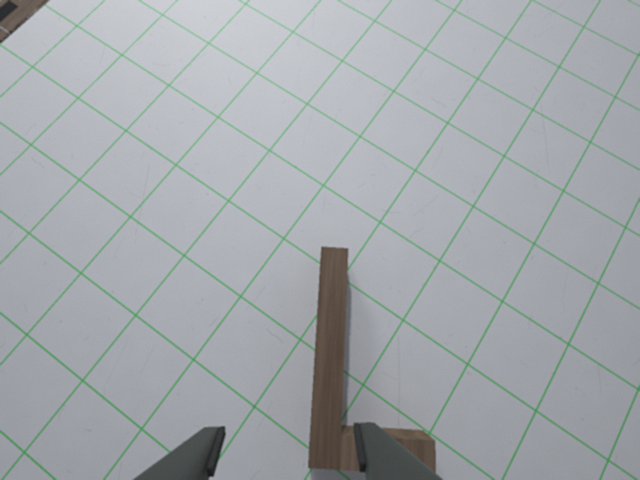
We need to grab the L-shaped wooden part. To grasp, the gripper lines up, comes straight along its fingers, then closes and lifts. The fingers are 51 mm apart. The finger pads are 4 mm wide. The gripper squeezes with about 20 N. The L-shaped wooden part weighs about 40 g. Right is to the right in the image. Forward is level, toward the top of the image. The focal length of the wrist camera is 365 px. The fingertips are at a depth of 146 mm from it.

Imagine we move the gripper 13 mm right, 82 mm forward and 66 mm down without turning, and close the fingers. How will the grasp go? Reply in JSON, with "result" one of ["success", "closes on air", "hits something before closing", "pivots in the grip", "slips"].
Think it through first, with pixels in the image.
Open fingertips: (280, 262) and (360, 260)
Their height above the table: 12 mm
Way in: clear.
The fingers overlap it by 15 mm from their tips.
Width at the pads: 16 mm
Once gripped, the pads press on it head-on.
Weight: about 40 g
Center of mass: (344, 377)
The pads can hold that.
Answer: {"result": "success"}

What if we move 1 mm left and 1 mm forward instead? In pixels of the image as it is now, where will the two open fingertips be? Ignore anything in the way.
(222, 427) and (349, 424)

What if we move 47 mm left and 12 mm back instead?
(102, 464) and (234, 460)
